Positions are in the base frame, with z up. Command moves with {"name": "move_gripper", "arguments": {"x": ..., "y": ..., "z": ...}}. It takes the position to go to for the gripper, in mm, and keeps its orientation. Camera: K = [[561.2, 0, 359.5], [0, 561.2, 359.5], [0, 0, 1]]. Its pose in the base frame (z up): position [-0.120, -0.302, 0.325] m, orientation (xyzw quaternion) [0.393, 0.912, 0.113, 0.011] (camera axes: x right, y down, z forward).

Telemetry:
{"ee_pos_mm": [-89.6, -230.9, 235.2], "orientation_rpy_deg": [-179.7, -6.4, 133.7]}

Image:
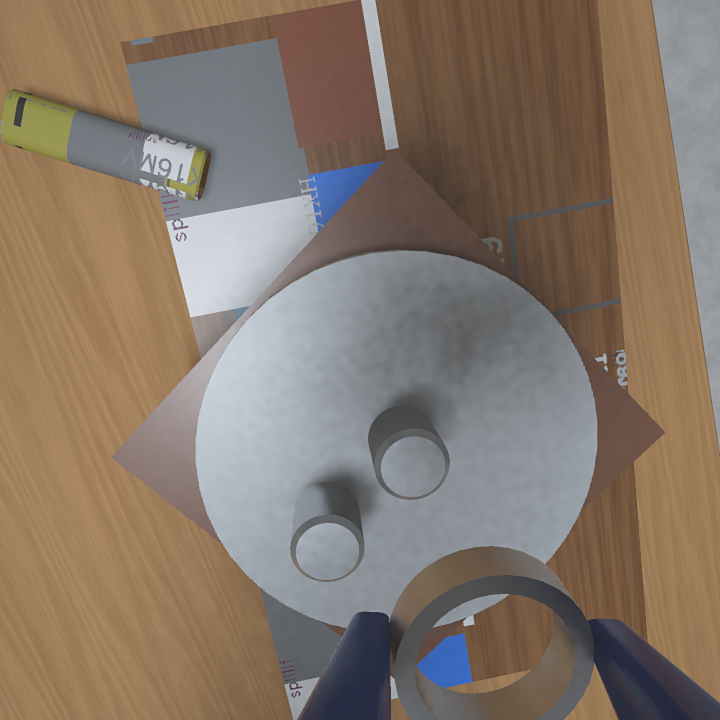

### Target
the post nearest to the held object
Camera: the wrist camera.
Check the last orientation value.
[-179.7, -6.4, 133.7]

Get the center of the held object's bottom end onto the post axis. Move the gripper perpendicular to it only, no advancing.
{"name": "move_gripper", "arguments": {"x": -88.9, "y": -230.2, "z": 235.2}}

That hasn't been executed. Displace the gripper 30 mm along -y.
{"name": "move_gripper", "arguments": {"x": -89.6, "y": -260.9, "z": 235.2}}
